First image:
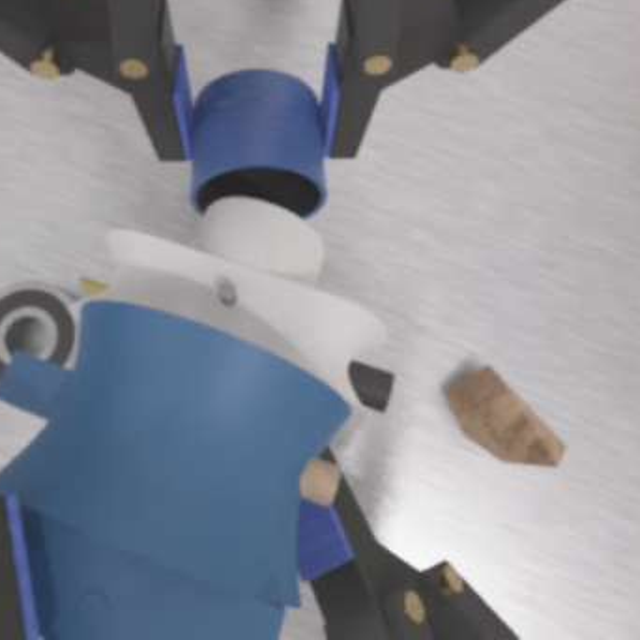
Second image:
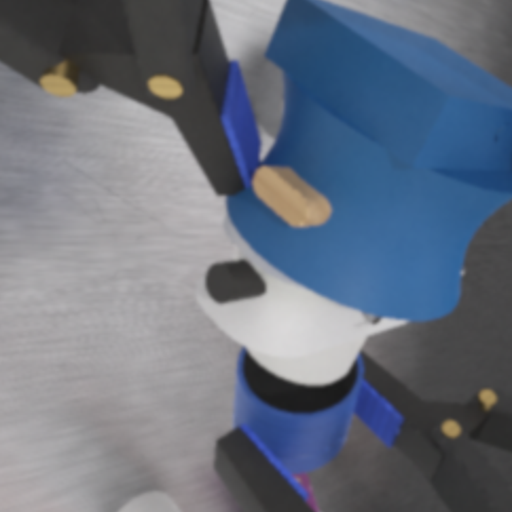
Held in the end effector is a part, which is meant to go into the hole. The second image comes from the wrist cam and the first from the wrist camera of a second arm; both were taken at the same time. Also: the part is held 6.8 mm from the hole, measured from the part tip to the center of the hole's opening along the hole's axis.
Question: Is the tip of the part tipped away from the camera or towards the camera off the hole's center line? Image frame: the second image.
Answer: towards
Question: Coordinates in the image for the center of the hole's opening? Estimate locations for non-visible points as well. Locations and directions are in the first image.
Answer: [258, 199]
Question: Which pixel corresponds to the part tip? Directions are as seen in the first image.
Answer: [265, 231]
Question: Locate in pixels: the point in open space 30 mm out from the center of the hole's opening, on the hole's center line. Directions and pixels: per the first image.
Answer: [261, 340]
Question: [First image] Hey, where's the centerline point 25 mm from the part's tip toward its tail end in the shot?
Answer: [221, 343]
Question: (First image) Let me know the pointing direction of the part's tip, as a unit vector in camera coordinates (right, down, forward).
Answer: [0.33, -0.81, 0.48]
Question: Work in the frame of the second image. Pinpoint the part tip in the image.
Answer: [296, 346]
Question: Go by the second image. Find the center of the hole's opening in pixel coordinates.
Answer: [301, 365]
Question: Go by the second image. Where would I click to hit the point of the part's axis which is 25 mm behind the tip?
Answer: [340, 258]
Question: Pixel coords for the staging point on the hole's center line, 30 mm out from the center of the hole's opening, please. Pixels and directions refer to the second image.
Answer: [317, 275]
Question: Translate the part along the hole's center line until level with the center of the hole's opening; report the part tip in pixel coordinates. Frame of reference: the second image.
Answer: [293, 364]
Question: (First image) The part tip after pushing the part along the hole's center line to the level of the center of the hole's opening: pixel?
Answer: [265, 202]
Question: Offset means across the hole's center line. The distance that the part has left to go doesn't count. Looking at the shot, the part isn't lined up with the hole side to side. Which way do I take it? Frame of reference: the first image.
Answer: Left
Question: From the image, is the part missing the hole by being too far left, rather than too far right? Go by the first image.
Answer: No
